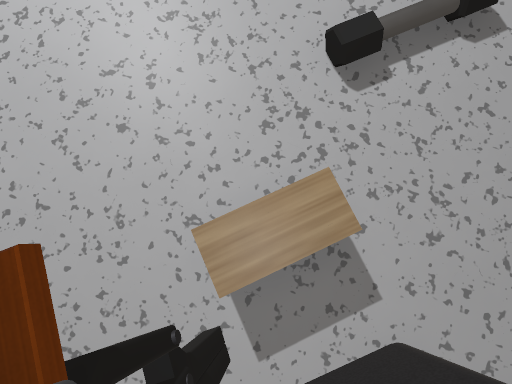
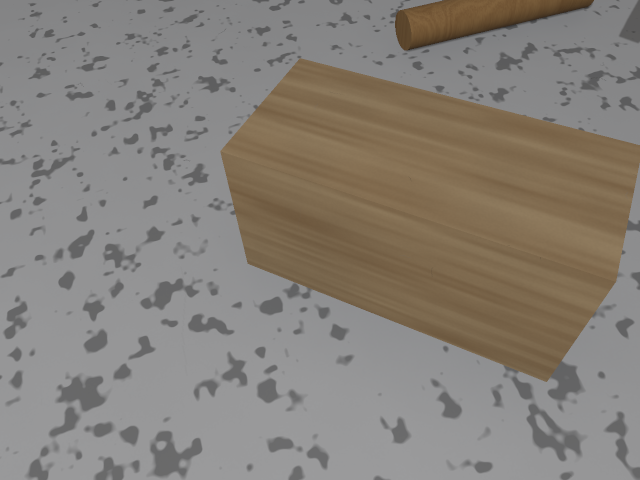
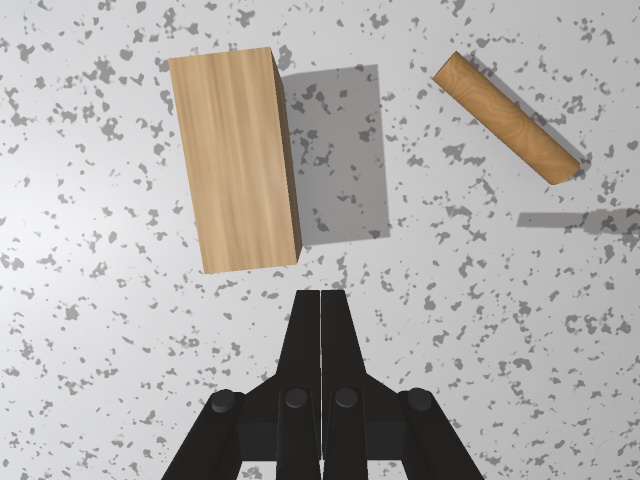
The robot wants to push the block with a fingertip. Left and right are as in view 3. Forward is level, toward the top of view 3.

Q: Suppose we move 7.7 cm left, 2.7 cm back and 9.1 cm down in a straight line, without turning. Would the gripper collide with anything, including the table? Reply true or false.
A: false
